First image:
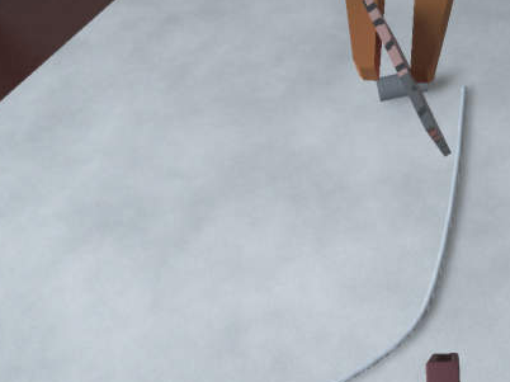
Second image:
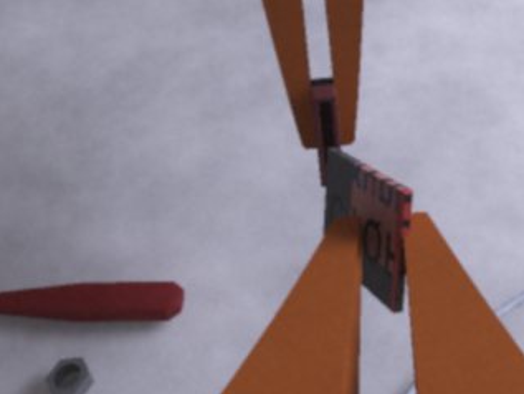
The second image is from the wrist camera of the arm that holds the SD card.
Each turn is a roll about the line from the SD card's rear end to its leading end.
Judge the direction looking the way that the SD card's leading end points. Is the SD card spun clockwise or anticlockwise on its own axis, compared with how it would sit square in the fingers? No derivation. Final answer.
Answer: clockwise
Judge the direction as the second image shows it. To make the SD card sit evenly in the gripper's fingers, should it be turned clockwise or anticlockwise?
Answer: anticlockwise
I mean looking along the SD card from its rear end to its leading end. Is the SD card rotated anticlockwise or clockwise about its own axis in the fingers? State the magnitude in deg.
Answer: clockwise, 9°
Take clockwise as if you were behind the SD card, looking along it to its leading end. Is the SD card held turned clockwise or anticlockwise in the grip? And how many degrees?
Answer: clockwise, 9°
